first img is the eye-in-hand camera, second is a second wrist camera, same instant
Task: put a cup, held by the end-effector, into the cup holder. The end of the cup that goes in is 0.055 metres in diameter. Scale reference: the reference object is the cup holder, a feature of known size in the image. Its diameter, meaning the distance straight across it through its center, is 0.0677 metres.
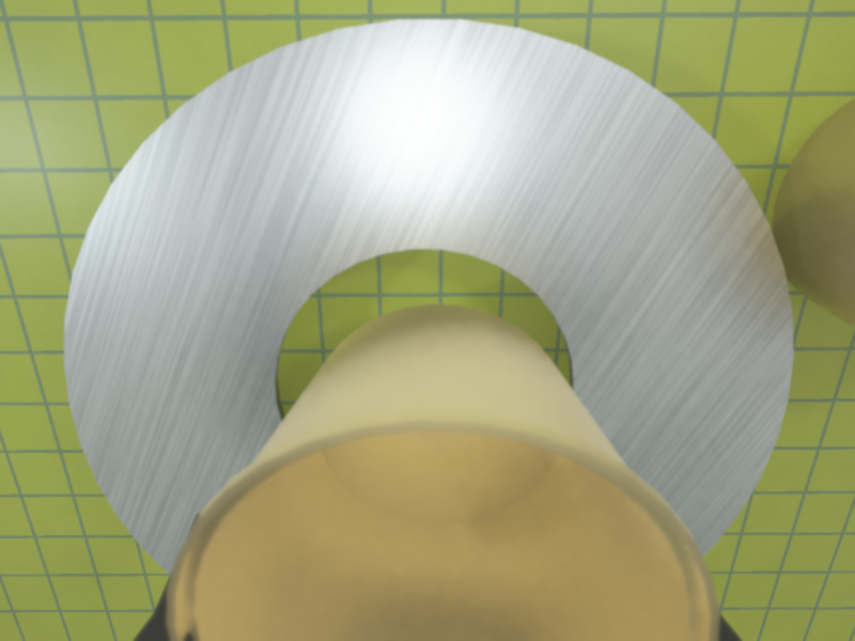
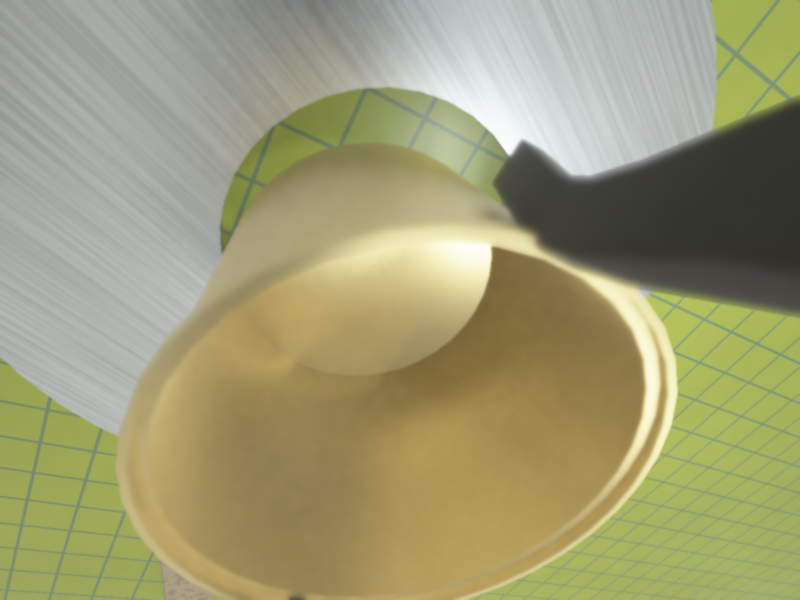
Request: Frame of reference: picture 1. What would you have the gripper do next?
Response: Swing the cup's tail end 2.2° right, pivoting on its leading end. Then slide it straight in.
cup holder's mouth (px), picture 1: (424, 394)
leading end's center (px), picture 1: (438, 424)
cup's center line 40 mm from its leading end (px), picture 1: (437, 579)
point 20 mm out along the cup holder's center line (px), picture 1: (425, 445)
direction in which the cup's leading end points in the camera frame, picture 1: [0.04, -0.37, 0.93]
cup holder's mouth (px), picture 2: (379, 249)
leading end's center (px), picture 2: (367, 275)
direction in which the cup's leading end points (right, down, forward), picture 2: [-0.16, -0.53, 0.83]
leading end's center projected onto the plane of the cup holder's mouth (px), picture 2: (363, 255)
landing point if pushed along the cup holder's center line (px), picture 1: (437, 404)
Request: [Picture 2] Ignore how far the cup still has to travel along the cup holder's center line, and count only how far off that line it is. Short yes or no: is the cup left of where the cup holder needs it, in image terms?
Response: Yes
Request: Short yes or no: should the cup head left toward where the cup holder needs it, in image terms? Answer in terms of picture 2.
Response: No
